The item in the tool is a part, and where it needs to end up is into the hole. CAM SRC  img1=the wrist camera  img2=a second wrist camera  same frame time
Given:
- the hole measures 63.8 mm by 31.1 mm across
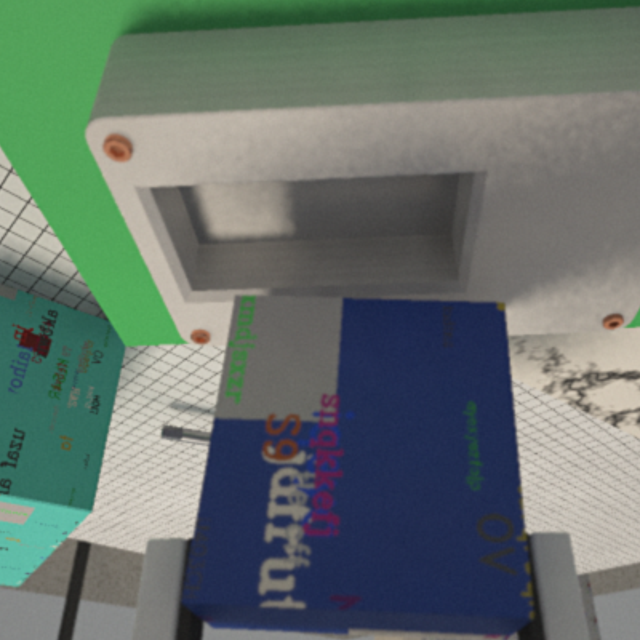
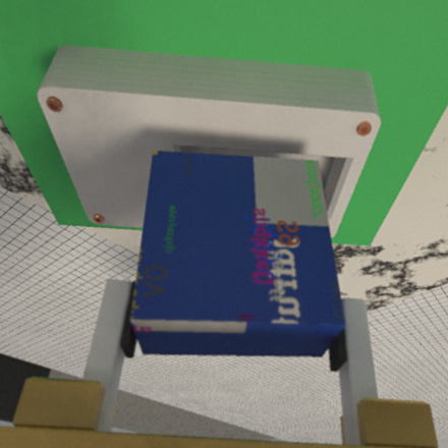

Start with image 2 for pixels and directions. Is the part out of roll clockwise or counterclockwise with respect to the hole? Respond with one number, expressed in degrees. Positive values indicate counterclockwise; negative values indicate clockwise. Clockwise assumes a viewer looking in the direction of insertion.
-2
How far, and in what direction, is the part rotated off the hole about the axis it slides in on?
2 degrees clockwise
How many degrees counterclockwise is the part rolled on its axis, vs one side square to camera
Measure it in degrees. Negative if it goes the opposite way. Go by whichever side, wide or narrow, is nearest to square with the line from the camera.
-5
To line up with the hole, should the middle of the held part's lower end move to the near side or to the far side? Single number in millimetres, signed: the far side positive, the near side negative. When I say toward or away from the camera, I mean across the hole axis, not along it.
14.3
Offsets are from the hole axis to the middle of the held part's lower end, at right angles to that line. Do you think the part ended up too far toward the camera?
Yes
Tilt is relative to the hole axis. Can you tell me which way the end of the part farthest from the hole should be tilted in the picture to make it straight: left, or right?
Left
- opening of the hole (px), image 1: [317, 245]
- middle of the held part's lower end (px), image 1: [368, 332]
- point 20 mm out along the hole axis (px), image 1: [316, 319]
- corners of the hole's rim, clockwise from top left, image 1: [147, 194], [476, 179], [458, 287], [191, 297]
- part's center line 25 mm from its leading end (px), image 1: [364, 431]
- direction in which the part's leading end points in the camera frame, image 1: [0.05, -0.88, 0.48]
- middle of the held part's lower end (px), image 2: [234, 181]
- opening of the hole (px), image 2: [259, 186]
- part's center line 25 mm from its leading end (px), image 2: [235, 235]
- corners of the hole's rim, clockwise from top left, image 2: [179, 148], [347, 161], [327, 217], [184, 207]
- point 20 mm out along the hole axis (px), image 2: [258, 223]
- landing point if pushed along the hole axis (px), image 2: [236, 156]
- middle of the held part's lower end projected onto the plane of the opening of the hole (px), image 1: [367, 286]
